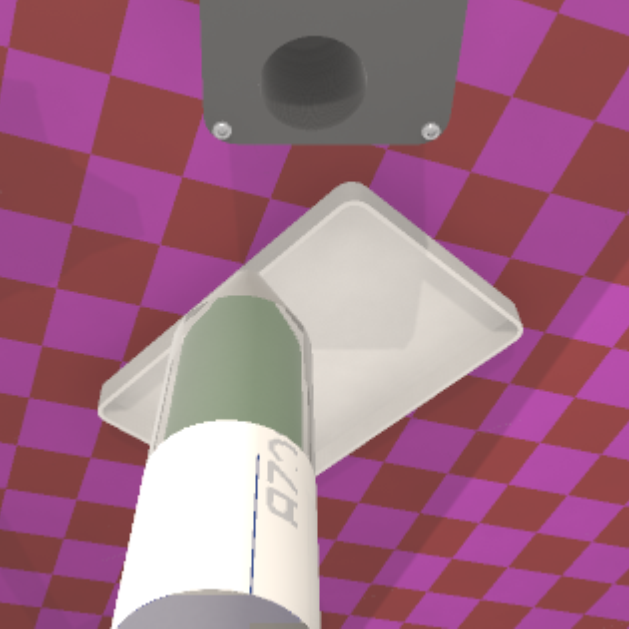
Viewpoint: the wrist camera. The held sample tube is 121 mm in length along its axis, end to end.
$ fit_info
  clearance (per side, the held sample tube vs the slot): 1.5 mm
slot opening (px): (313,84)
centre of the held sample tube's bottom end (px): (248,283)
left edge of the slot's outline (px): (259,87)
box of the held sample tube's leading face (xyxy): [232, 270, 263, 295]
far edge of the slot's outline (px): (314,130)
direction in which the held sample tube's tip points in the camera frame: [-0.01, -0.42, 0.91]
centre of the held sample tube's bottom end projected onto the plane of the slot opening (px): (249,121)

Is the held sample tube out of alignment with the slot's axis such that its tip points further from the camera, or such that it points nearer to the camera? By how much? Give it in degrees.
further, 9.1°

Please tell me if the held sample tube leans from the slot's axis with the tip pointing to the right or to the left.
right

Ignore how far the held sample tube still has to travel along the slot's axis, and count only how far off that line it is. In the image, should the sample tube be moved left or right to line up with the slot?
Right

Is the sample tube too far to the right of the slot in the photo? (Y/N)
N

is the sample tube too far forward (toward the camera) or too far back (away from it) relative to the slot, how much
too far back, 11.5 mm

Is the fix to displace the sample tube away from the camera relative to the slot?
No
